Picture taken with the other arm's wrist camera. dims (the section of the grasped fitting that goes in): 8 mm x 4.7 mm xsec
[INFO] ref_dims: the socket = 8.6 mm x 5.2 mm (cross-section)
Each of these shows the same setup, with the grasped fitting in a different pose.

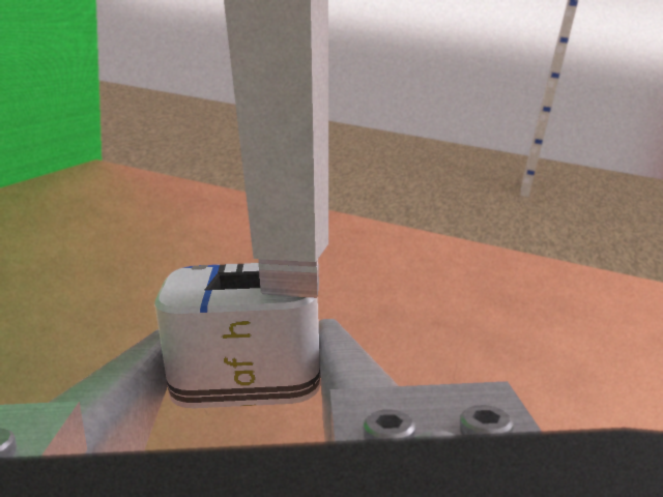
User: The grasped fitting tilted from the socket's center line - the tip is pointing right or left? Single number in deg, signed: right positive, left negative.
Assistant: 0

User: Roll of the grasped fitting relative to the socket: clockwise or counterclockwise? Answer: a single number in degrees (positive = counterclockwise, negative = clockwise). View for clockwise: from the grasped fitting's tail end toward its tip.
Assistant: -16

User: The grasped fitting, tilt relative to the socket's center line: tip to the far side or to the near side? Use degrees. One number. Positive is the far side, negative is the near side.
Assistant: -4

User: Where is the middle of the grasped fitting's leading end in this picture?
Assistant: [294, 289]

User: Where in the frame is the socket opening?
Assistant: [239, 280]

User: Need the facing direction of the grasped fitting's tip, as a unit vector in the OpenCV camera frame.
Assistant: [0.03, 0.94, 0.33]

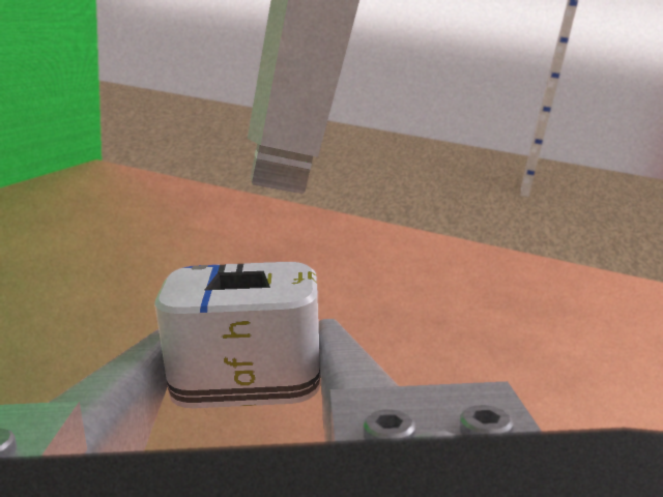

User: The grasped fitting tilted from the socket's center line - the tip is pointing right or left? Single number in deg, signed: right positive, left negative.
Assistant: -16

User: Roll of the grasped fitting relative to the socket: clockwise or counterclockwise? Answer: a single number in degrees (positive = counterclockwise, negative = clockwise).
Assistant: 19

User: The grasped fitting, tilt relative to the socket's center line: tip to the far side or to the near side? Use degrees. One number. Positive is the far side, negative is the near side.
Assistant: -8

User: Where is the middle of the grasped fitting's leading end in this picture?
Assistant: [273, 186]

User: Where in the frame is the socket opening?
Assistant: [239, 280]

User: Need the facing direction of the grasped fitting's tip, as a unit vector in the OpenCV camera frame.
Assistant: [-0.23, 0.95, 0.22]

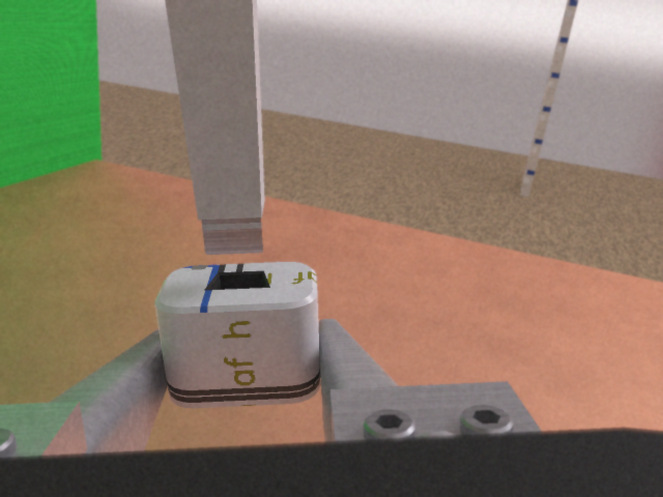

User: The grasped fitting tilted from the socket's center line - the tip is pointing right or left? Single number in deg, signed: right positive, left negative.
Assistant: 0

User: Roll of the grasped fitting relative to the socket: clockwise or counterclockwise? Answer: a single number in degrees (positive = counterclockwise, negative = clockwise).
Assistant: 0

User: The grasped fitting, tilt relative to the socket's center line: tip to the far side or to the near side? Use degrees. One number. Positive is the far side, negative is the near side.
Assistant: 0

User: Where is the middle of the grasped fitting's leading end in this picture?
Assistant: [236, 247]

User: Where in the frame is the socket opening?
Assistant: [239, 280]

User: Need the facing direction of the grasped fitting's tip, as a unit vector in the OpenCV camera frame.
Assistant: [0.03, 0.92, 0.39]

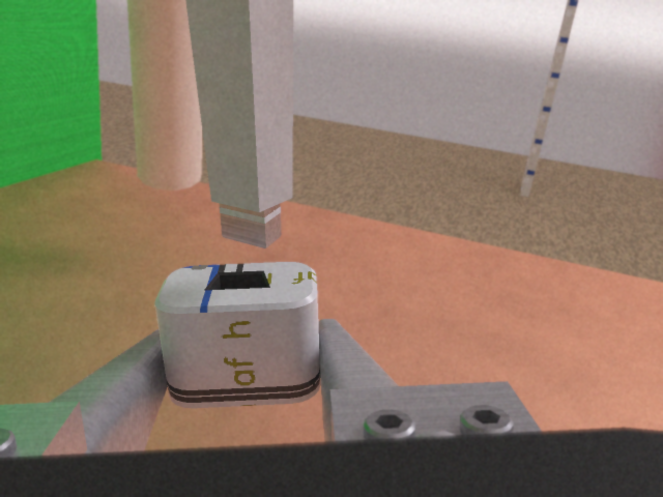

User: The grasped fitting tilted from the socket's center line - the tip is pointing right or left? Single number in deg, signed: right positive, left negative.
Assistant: -1

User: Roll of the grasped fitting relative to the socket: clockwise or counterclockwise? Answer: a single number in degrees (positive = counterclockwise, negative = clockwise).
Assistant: -36

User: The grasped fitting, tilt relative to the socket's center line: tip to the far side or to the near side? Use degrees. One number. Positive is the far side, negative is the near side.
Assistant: 0

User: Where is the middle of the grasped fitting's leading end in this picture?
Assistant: [254, 237]

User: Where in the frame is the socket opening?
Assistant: [239, 280]

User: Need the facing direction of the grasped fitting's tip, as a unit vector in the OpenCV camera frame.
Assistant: [0.01, 0.92, 0.39]

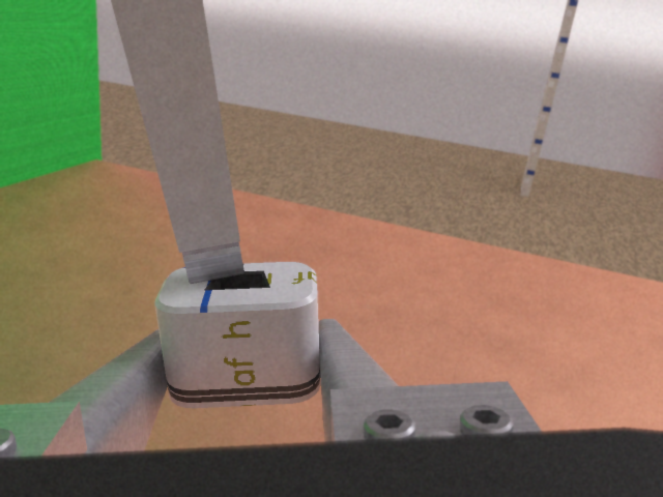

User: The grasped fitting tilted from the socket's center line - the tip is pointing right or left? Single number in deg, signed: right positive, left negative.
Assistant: 5

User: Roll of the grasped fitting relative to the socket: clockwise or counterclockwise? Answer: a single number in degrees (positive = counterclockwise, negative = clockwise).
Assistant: 9

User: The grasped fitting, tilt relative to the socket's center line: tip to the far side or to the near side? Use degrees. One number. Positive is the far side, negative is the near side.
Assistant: 1

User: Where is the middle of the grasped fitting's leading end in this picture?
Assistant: [216, 272]

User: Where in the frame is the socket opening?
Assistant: [239, 280]

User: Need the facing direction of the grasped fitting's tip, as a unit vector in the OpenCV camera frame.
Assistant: [0.11, 0.90, 0.42]

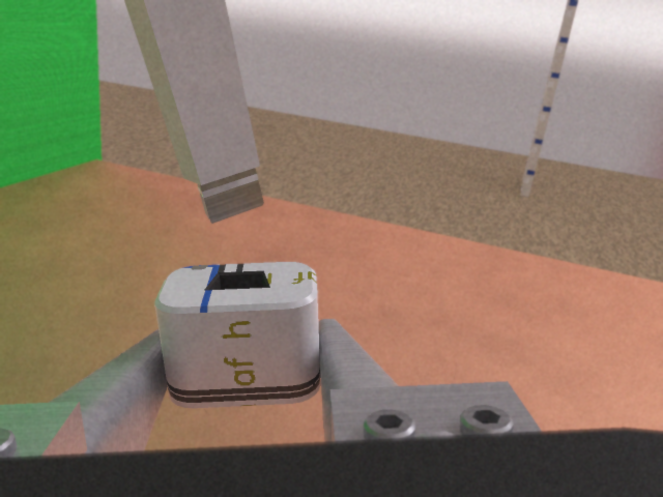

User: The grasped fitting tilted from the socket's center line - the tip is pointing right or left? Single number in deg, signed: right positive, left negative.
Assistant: 10

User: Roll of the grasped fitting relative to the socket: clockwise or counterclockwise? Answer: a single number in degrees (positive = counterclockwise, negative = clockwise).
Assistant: 29

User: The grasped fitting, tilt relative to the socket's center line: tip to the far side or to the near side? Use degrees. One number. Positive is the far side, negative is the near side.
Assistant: -3

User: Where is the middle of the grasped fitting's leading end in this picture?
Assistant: [231, 211]

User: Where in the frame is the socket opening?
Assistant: [239, 280]

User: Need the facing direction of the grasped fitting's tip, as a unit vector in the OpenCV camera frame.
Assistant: [0.20, 0.91, 0.36]

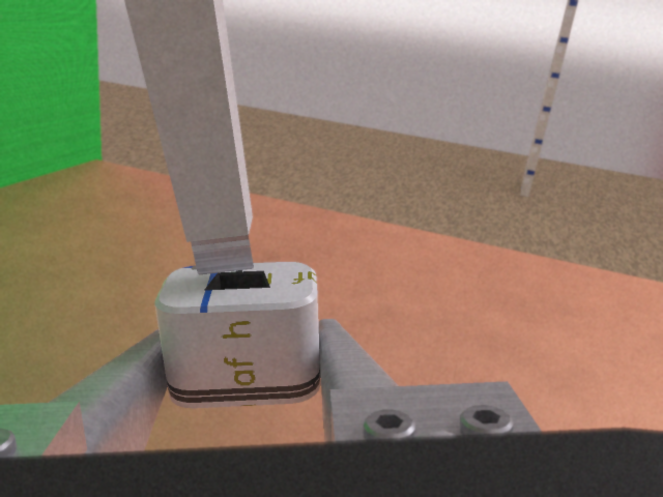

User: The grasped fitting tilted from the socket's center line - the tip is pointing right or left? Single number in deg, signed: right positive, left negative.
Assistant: 5

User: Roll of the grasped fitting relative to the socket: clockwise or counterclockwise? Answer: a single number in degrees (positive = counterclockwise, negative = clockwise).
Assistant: 0

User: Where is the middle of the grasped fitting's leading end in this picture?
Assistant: [228, 265]

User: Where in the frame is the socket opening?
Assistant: [239, 280]

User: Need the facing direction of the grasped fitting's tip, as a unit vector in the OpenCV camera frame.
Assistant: [0.11, 0.91, 0.39]
